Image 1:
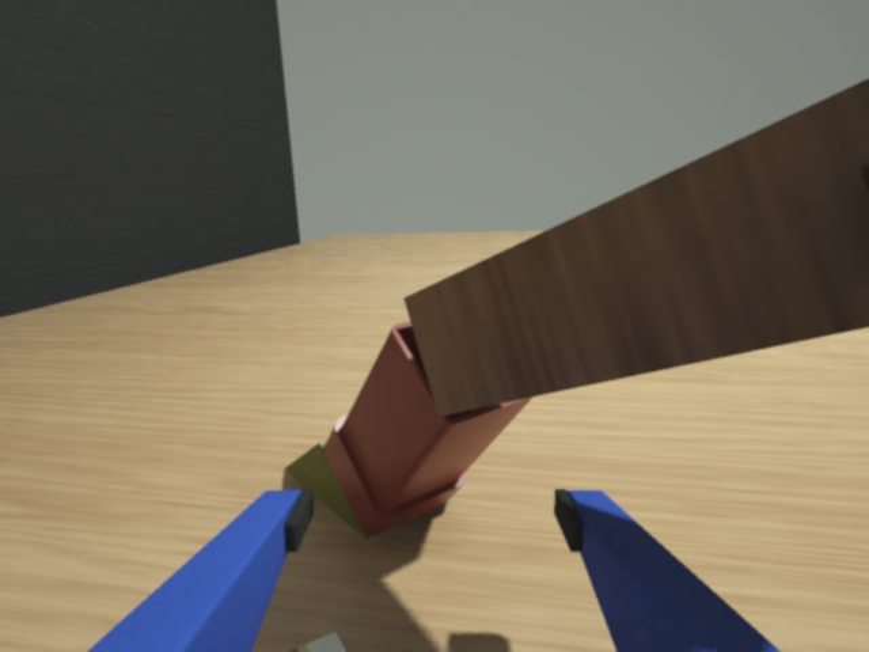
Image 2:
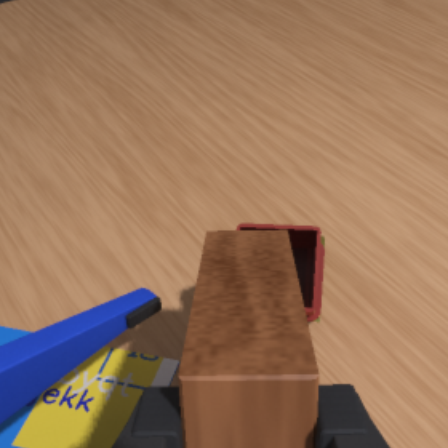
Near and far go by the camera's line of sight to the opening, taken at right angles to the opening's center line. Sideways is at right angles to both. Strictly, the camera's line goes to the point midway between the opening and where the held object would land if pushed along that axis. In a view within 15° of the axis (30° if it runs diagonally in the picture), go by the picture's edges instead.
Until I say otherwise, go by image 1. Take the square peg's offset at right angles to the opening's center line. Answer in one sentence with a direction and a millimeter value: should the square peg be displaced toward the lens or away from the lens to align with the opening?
It should be displaced 7.9 mm away from the lens.
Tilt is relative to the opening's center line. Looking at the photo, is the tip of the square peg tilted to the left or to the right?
To the left.
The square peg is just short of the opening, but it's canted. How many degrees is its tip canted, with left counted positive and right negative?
+26°
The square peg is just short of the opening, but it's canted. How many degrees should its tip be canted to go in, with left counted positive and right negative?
-26°
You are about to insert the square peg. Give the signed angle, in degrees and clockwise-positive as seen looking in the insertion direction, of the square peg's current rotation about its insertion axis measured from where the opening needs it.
-3°
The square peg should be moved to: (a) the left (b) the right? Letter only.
b
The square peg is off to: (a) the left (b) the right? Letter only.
a
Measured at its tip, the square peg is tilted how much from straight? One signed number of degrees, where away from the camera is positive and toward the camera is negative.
+7°
